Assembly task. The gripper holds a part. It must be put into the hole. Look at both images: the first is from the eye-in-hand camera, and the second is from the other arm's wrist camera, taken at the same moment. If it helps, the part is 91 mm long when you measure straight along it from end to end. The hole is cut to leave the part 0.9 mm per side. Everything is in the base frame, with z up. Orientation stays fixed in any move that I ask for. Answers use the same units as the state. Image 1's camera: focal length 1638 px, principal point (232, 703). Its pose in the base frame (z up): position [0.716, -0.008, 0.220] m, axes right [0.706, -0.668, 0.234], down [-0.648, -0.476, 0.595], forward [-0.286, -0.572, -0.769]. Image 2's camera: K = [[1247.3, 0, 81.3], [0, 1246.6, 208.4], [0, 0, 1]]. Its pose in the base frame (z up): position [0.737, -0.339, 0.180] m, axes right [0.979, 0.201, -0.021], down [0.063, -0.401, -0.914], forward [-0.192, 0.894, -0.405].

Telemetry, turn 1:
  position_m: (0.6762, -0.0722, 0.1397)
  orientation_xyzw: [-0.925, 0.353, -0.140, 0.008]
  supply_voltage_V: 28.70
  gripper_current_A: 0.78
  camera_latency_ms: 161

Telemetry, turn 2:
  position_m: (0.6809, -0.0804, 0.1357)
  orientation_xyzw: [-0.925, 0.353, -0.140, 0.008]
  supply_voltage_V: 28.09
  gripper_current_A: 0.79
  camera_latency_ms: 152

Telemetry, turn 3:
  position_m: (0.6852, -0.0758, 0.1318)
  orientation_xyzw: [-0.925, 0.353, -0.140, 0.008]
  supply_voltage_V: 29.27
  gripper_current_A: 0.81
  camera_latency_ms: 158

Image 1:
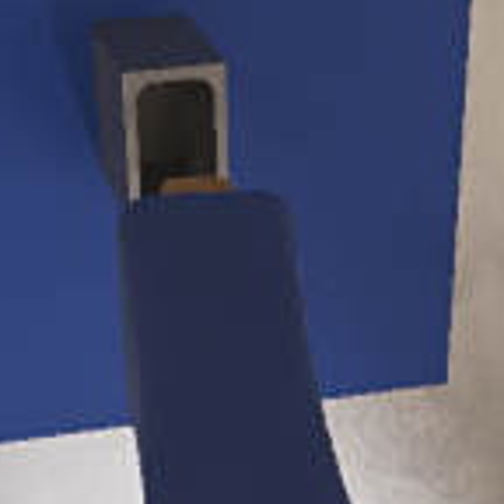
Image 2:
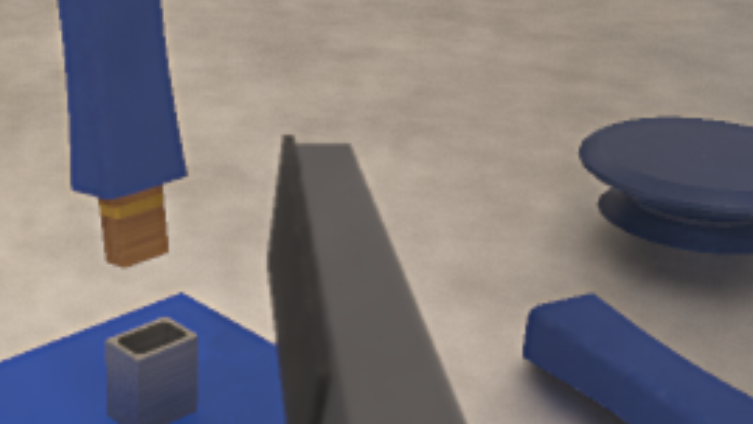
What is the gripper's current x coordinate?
0.6852 m
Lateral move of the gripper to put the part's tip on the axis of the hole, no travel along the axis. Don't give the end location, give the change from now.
(0.0034, 0.0003, 0.0000)
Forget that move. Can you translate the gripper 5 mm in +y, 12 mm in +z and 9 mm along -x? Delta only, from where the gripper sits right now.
(-0.0090, 0.0050, 0.0120)
